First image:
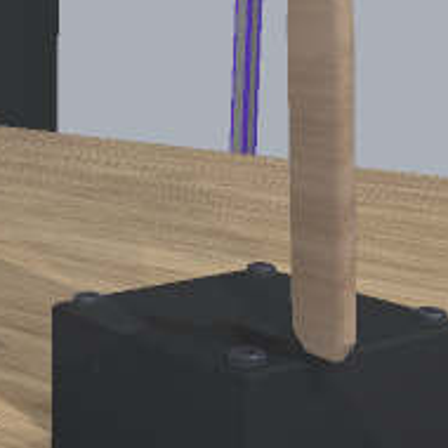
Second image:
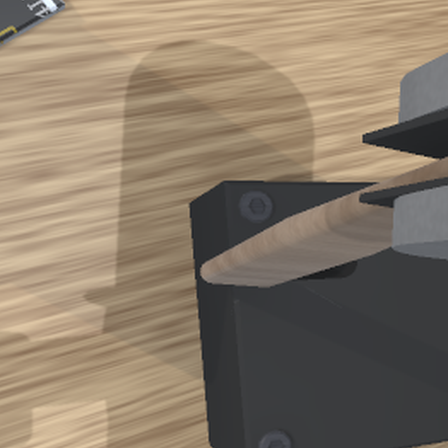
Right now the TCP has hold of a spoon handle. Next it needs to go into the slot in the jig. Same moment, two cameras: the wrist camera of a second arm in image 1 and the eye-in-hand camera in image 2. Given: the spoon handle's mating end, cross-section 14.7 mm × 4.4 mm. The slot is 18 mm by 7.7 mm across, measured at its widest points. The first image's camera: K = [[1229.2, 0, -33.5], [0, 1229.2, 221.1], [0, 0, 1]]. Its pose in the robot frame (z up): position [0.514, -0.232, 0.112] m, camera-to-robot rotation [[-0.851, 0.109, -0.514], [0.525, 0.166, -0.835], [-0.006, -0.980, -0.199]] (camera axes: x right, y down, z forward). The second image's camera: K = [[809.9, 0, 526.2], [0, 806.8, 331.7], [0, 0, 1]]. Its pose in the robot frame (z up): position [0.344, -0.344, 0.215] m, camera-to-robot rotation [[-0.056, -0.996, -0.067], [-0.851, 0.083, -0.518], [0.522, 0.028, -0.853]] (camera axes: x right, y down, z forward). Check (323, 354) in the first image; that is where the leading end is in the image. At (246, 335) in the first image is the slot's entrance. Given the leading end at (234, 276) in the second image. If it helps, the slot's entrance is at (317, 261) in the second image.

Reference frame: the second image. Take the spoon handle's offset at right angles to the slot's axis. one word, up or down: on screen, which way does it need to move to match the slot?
up

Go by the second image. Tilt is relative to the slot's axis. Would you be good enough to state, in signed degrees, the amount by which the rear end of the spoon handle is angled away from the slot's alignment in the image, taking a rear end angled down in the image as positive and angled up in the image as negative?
-4°

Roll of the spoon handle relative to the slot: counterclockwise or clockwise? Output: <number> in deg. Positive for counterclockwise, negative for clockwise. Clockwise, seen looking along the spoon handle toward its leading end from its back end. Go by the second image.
-7

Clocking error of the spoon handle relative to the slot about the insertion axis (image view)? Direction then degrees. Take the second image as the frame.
CW 7 deg

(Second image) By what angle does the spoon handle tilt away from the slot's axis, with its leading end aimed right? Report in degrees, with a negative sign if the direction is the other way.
-1

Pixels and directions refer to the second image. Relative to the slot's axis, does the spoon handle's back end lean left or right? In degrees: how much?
1° right

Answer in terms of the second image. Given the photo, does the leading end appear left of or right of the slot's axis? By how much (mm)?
17.0 mm left

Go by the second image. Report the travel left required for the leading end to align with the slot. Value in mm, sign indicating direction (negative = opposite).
-17.0
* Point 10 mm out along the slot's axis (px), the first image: (248, 284)
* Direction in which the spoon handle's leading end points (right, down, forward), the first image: [0.07, 0.97, 0.21]
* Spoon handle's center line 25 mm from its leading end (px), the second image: (268, 262)
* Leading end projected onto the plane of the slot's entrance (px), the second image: (234, 276)
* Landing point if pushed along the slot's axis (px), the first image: (323, 356)
